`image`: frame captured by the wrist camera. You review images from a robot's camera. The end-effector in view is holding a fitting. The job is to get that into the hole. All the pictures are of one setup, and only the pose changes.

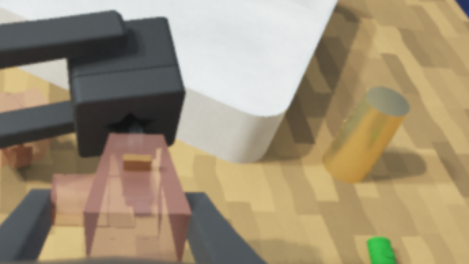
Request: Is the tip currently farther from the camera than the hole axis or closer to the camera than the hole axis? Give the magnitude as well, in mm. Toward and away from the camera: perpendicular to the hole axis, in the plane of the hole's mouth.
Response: farther, 2 mm
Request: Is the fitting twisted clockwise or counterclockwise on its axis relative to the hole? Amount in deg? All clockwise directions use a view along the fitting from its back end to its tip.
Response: 0°
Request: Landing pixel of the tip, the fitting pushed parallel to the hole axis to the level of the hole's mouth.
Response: (134, 129)
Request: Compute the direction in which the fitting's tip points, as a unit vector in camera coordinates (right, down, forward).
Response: [0.01, -0.83, 0.56]

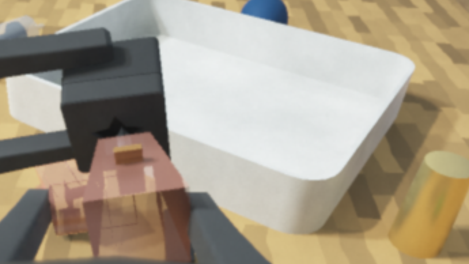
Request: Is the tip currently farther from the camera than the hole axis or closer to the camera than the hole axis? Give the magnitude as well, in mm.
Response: closer, 1 mm
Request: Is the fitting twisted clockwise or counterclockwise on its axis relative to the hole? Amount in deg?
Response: clockwise, 3°
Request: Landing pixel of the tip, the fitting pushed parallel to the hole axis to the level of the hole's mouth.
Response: (123, 133)
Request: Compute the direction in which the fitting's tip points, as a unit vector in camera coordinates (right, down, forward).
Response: [-0.11, -0.71, 0.70]

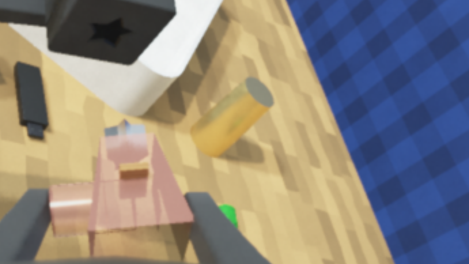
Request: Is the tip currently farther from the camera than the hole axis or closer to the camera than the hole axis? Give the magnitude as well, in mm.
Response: farther, 1 mm
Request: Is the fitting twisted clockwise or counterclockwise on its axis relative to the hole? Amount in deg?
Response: counterclockwise, 24°
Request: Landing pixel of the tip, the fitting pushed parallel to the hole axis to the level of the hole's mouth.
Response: (114, 35)
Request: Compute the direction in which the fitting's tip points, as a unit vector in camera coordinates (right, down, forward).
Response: [-0.11, -0.89, 0.44]

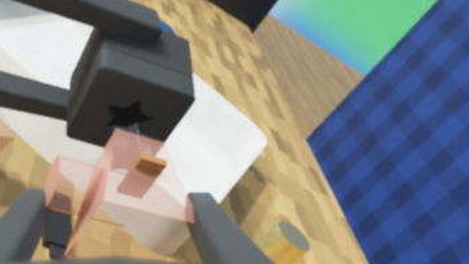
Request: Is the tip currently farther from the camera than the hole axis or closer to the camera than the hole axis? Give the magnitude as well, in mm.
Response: 0 mm
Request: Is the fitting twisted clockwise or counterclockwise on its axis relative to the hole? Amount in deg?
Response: 0°
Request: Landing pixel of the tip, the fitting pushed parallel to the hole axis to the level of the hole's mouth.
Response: (128, 118)
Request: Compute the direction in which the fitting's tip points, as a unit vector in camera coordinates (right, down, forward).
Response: [0.00, -0.81, 0.58]

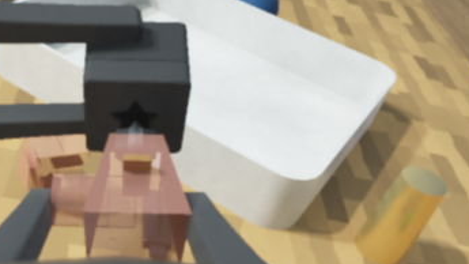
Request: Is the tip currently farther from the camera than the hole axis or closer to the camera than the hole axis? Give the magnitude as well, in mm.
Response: 0 mm
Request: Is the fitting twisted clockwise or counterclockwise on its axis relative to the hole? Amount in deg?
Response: 0°
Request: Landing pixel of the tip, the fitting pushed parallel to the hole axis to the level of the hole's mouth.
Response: (135, 120)
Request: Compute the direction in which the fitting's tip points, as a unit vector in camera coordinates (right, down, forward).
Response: [0.01, -0.83, 0.56]

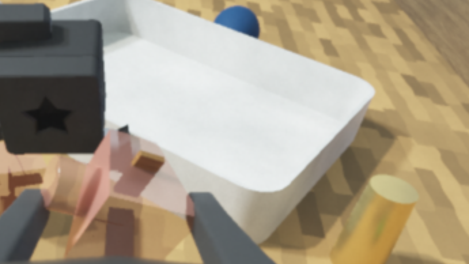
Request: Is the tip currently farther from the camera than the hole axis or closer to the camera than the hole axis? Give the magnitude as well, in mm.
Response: farther, 2 mm
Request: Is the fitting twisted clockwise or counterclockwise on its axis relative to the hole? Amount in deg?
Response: clockwise, 28°
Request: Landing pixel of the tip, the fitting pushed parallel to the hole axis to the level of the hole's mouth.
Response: (119, 131)
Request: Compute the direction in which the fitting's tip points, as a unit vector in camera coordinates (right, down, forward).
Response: [-0.08, -0.78, 0.61]

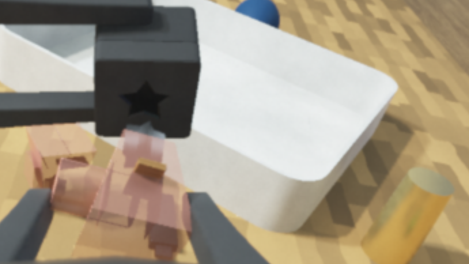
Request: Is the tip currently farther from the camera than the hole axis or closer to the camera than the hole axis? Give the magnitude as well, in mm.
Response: farther, 2 mm
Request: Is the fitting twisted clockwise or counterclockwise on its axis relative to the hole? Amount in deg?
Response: clockwise, 14°
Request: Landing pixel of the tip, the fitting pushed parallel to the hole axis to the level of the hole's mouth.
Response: (143, 108)
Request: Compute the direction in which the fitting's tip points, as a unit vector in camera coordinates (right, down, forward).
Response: [0.13, -0.85, 0.51]

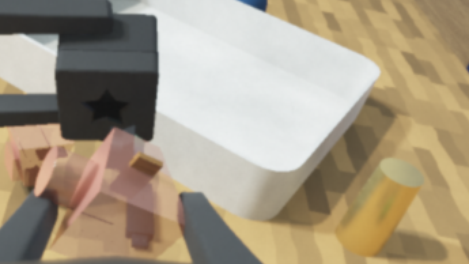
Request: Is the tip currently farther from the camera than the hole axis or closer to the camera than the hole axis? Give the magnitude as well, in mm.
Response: closer, 1 mm
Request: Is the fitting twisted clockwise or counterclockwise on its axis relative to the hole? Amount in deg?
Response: clockwise, 28°
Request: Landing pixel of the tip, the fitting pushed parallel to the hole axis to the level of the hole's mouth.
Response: (125, 107)
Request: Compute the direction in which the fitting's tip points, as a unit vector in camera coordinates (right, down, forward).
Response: [0.05, -0.78, 0.63]
